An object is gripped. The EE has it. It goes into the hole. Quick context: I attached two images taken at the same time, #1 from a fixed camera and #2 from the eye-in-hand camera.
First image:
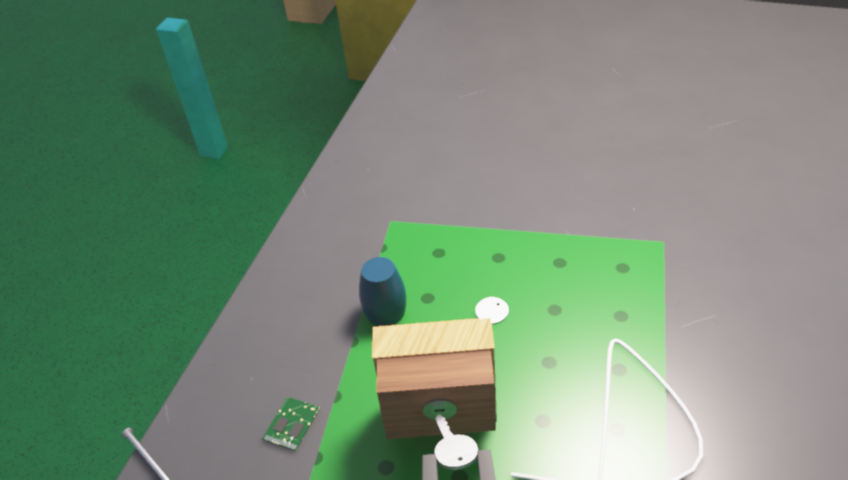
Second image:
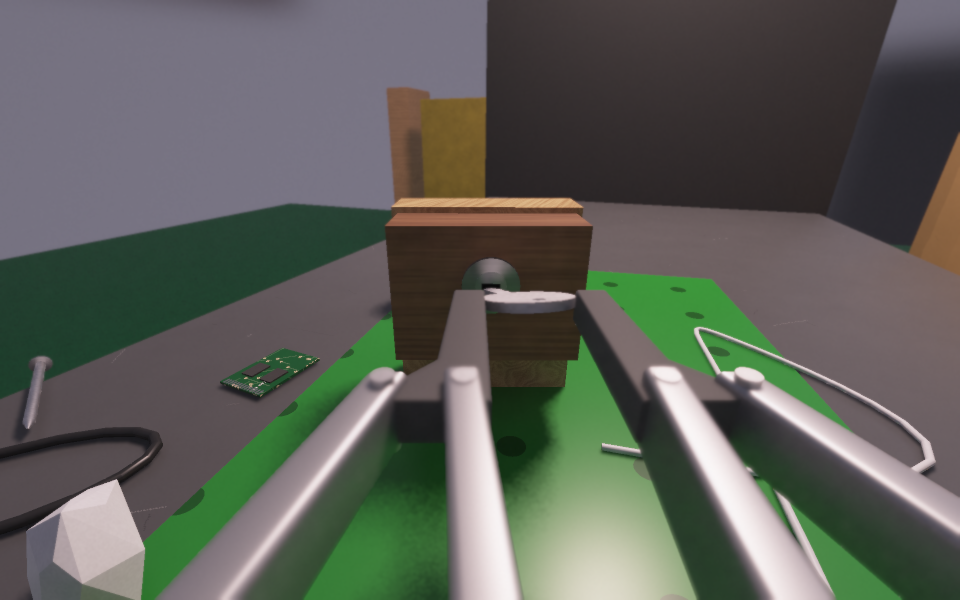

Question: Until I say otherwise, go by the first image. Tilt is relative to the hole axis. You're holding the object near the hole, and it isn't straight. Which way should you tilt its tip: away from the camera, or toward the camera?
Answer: toward
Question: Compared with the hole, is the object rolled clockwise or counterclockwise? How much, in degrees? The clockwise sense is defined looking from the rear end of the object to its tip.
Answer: 0°
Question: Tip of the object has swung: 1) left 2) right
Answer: 1
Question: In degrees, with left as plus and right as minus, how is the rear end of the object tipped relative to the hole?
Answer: -15°
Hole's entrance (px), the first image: (439, 410)
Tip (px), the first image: (439, 415)
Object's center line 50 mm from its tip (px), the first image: (462, 463)
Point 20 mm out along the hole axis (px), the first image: (441, 435)
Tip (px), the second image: (489, 290)
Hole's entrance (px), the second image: (490, 286)
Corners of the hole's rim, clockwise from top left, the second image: (481, 283), (500, 283), (500, 290), (481, 290)
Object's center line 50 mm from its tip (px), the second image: (543, 305)
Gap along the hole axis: 4.2 mm
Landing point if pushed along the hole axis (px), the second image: (489, 287)
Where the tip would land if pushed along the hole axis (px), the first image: (438, 410)
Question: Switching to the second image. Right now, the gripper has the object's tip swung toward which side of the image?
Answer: Left
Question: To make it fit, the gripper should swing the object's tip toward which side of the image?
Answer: Right
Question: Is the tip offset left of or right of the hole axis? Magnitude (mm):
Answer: Left, 0.7 mm
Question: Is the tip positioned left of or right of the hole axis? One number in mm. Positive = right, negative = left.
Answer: -0.7
